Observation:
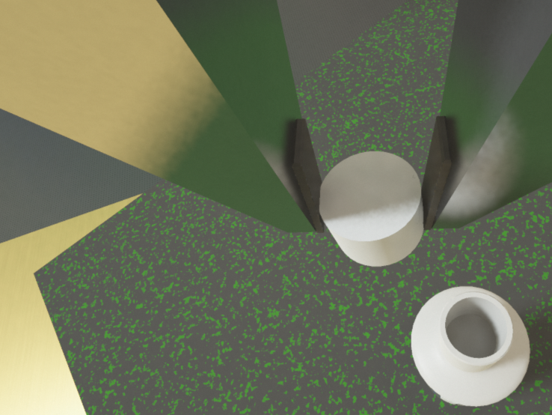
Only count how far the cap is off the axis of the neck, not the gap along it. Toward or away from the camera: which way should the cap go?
Toward the camera
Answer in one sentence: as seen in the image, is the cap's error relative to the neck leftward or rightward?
Its error is leftward.
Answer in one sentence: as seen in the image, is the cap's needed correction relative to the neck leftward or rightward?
Its needed correction is rightward.
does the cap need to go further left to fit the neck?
no
